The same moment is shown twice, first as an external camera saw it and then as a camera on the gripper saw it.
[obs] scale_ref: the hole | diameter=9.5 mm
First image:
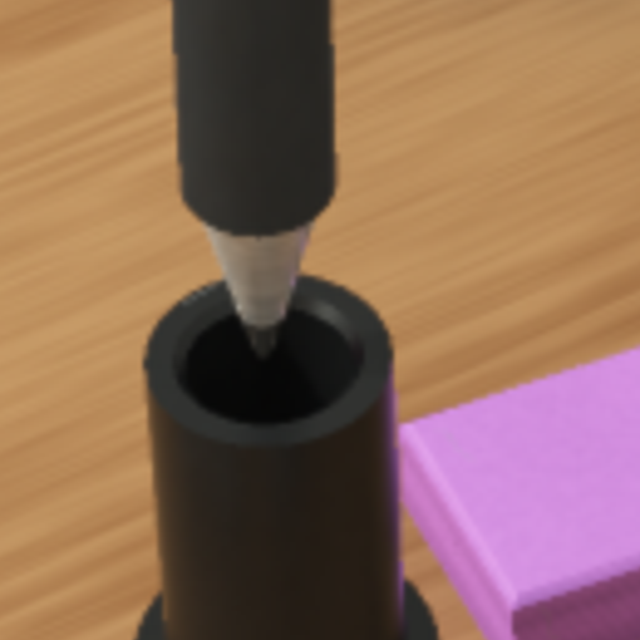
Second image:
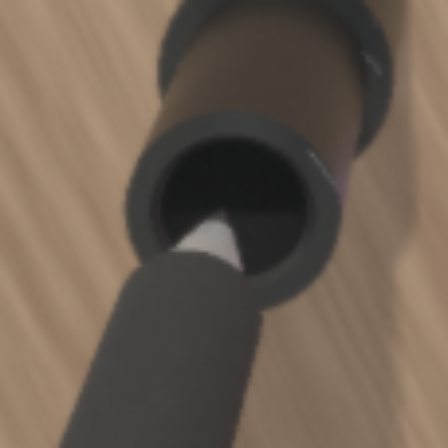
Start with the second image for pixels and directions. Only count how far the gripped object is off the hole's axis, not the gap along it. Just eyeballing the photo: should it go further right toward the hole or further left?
It should go further right.
